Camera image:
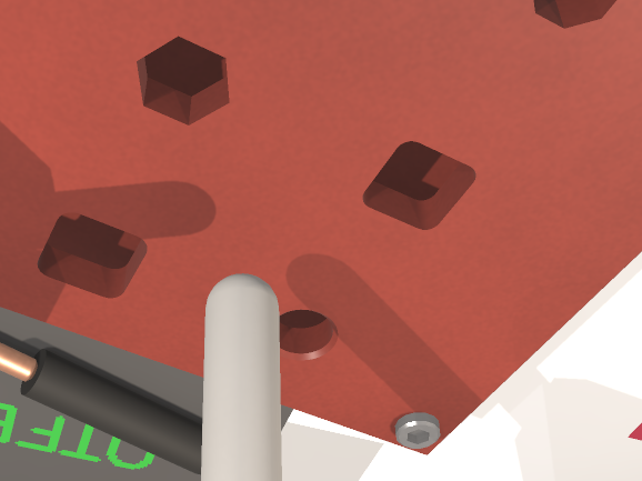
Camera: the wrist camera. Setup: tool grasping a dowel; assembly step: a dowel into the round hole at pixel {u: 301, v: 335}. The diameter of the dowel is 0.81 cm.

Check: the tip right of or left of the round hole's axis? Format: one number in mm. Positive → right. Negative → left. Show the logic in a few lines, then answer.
Tip at [242, 281], round hole at [301, 335]
Gap along the axis ≈ 11.7 mm
Pushed straight in, it lands at [244, 214]
Its miss has a component of 57.5 px left
Scale that way ≈ 7.92 px/mm
Offset = 57.5 / 7.92 = 7.3 mm
So: -7.3
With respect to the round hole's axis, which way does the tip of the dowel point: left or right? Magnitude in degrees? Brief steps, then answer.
Tip at [242, 281]
20 mm back along its center line: [241, 436]
If it were straight, that would be at [237, 419]
The difference has a component of 3.9 px right
At about 9.86 px/mm, that's 3.9 / 9.86 = 0.4 mm
Its tail end leans asin(0.4 / 20) = 1° that way, so its tip points left
So: left, 1°
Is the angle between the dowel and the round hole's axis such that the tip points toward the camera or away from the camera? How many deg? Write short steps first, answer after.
Tip at [242, 281]
20 mm back along its center line: [241, 436]
If it were straight, that would be at [237, 419]
The difference has a component of 18.7 px away from the camera
At about 6.22 px/mm, that's 18.7 / 6.22 = 3.0 mm
Its tail end leans asin(3.0 / 20) = 9° that way, so its tip points toward the camera
So: toward, 9°
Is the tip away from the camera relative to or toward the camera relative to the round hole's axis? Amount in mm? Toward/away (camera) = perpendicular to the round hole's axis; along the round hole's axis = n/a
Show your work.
Tip at [242, 281], round hole at [301, 335]
Gap along the axis ≈ 11.7 mm
Pushed straight in, it lands at [244, 214]
Its miss has a component of 120.5 px toward the camera
Scale that way ≈ 5.84 px/mm
Offset = 120.5 / 5.84 = 20.6 mm
So: toward, 20.6 mm
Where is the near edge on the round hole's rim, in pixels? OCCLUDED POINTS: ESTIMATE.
[302, 313]
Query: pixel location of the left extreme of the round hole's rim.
[270, 335]
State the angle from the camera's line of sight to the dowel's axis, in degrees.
52°
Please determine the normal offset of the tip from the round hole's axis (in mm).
21.9 mm
